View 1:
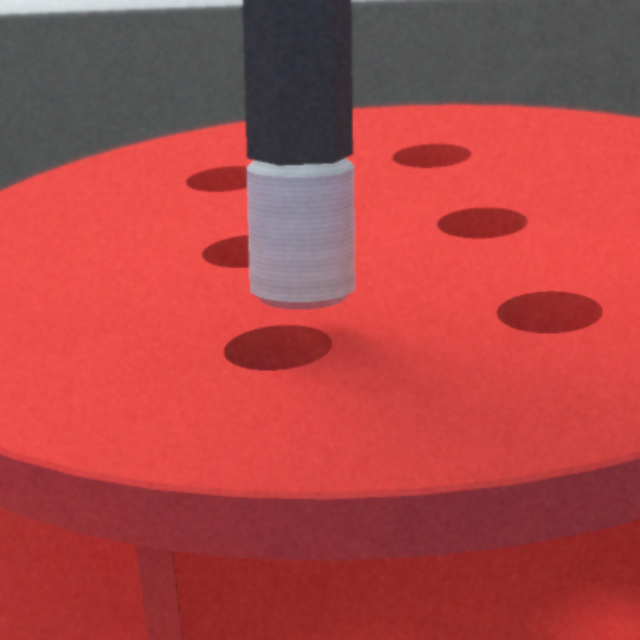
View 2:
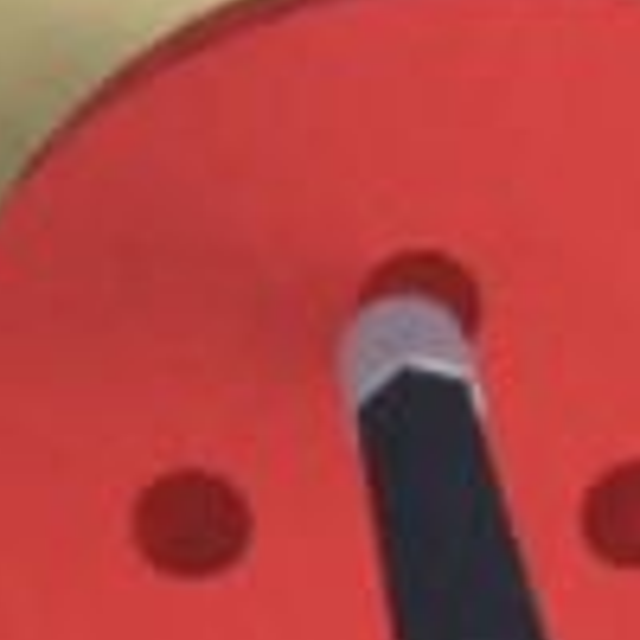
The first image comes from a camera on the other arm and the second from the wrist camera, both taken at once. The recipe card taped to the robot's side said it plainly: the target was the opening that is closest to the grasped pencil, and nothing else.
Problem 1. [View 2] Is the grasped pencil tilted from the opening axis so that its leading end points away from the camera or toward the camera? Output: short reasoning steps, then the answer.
Leading end at (401, 349)
30 mm back along its center line: (443, 527)
If it were straight, that would be at (430, 472)
The difference has a component of 58.0 px away from the camera
At about 13.86 px/mm, that's 58.0 / 13.86 = 4.2 mm
Its rear end leans asin(4.2 / 30) = 8° that way, so its leading end points toward the camera
Answer: Toward
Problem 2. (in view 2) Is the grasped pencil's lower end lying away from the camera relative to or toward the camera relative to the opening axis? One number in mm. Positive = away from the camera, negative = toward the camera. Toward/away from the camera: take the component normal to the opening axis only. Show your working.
View 2: leading end at (401, 349), opening at (419, 309)
View 1: leading end at (302, 298), opening at (277, 347)
Let g be the gap along the axis, d the offset away from view 2's camera, and s the offset to the right in view 2
s ≈ -2.3 mm
In view 2 it looks 2.8 mm out along the axis: 0.26 g + 0.96 d + 0.03 s = 2.8
In view 1 it looks 4.4 mm out along the axis: 0.91 g + 0.37 d + 0.18 s = 4.4
Solving: g = 4.6 mm, d = 1.7 mm
Answer: 1.7
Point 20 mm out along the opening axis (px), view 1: (260, 149)
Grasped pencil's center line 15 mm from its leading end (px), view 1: (299, 144)
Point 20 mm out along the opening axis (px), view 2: (439, 377)
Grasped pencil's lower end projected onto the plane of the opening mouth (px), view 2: (397, 334)
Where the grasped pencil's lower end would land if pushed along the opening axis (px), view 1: (306, 342)
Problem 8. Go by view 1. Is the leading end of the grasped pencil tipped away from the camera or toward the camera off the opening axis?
Toward
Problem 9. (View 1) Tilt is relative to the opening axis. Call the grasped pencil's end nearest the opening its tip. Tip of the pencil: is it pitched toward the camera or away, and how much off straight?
Toward, 7°
